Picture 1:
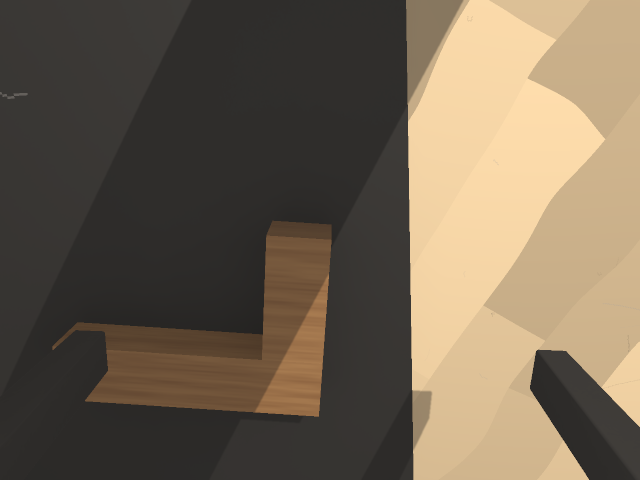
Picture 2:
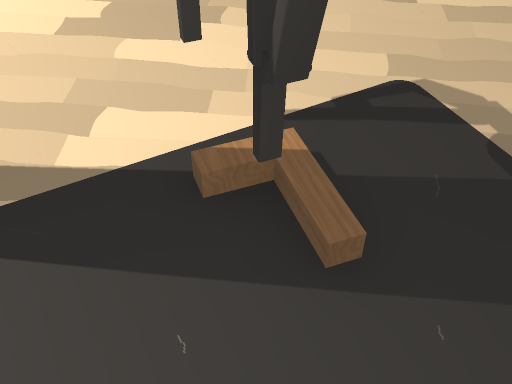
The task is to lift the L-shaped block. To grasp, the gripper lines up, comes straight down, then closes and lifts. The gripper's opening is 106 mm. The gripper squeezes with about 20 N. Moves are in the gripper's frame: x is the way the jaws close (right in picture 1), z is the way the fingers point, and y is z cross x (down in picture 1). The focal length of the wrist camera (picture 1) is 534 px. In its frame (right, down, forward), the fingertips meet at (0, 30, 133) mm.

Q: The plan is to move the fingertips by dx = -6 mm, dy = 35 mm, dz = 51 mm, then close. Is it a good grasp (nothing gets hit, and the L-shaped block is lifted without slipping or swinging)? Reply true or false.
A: false

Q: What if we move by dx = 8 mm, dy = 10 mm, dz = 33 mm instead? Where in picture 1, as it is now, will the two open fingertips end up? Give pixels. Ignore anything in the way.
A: (174, 330) and (513, 344)

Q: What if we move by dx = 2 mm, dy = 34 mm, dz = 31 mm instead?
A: (159, 399) and (487, 413)
